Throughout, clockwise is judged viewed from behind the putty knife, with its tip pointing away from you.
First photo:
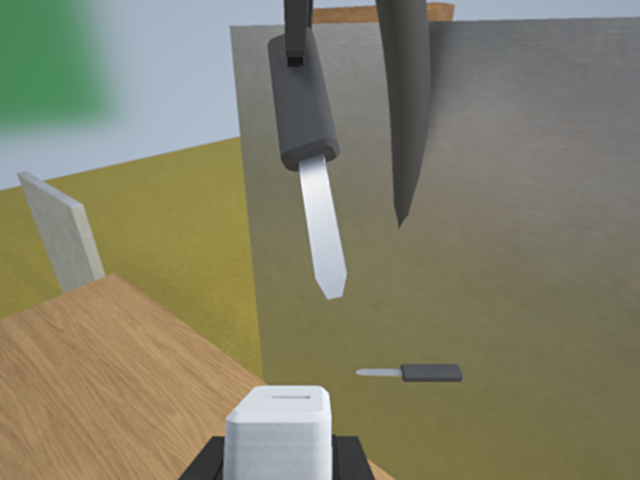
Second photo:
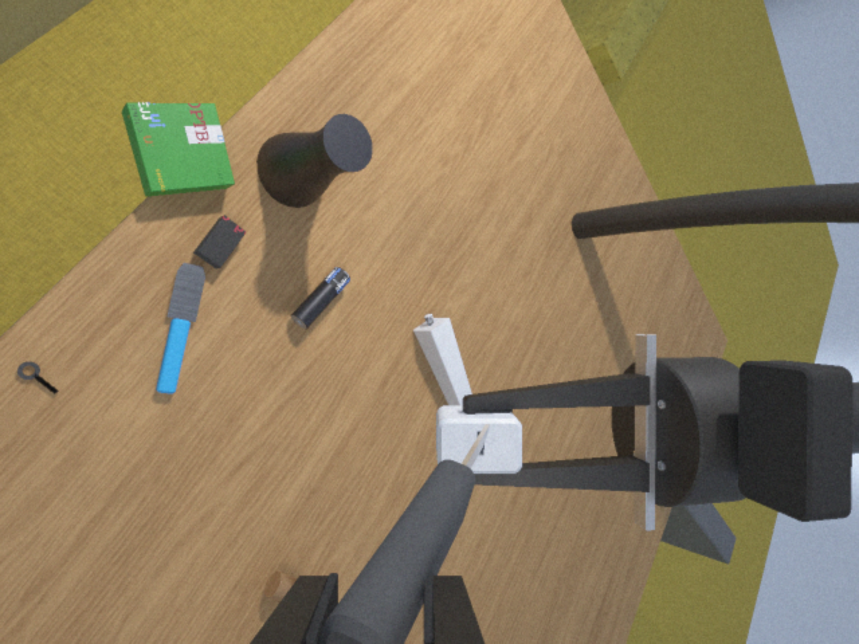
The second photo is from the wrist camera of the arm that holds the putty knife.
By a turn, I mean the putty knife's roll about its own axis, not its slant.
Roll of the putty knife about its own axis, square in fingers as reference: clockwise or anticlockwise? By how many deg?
clockwise, 15°
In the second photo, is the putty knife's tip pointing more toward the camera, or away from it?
away
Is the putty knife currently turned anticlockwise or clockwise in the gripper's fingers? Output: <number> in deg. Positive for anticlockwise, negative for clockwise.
-15
